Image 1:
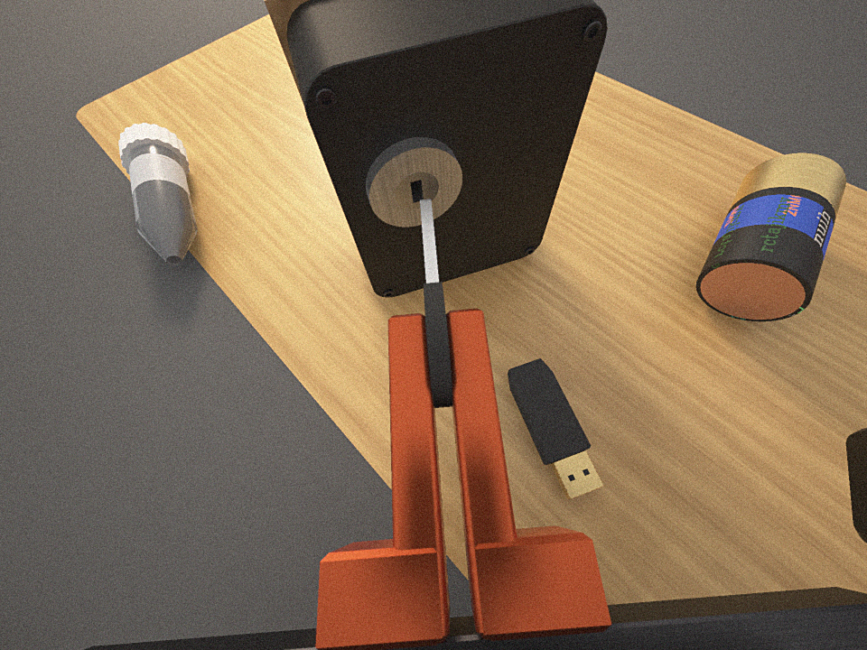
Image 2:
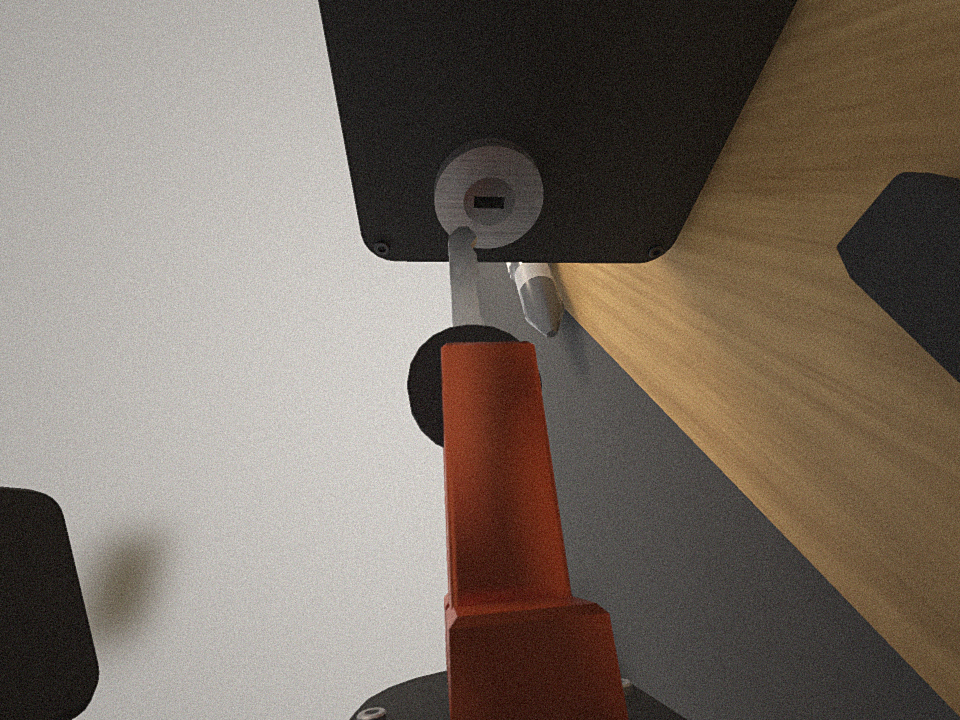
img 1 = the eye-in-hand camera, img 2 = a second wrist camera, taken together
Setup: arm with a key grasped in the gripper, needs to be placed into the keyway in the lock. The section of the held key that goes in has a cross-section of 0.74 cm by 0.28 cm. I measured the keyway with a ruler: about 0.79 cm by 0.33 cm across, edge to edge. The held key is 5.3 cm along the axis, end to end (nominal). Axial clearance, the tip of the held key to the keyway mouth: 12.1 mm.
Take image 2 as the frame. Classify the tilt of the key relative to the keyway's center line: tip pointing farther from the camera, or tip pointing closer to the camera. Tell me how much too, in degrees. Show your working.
If it were straight, the key would be seen about 33° from end-on
It's seen about 47° from end-on
Its tail end leans 47 - 33 = 14° farther from the camera, so its tip points closer to the camera
Answer: closer, 14°

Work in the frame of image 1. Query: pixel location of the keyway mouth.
[417, 191]

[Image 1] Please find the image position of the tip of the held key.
[425, 202]

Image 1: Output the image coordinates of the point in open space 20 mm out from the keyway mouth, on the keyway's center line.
[438, 242]

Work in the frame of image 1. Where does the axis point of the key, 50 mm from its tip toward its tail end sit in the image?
[441, 390]

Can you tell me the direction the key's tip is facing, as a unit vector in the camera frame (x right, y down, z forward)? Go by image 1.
[-0.07, -0.90, 0.43]

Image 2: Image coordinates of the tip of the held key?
[463, 230]

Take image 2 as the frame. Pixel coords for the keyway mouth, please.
[489, 202]

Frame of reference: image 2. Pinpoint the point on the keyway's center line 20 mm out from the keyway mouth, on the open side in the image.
[496, 249]

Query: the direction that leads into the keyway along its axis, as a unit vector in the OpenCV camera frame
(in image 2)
[-0.07, -0.77, 0.63]

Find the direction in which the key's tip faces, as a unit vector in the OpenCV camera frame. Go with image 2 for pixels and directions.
[-0.07, -0.90, 0.43]

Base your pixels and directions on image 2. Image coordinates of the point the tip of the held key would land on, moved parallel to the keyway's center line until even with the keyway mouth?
[461, 203]

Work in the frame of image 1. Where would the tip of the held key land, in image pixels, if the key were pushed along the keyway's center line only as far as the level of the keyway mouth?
[412, 171]
